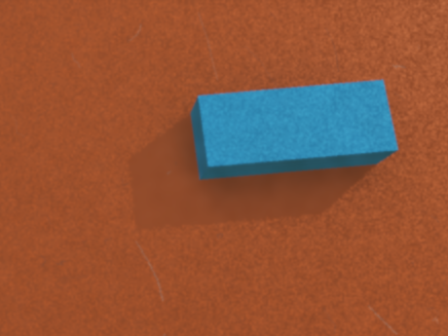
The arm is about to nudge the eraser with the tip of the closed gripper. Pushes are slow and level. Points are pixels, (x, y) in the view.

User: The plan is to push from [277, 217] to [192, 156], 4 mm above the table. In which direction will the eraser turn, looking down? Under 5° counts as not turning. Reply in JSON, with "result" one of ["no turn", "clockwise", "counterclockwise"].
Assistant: {"result": "clockwise"}
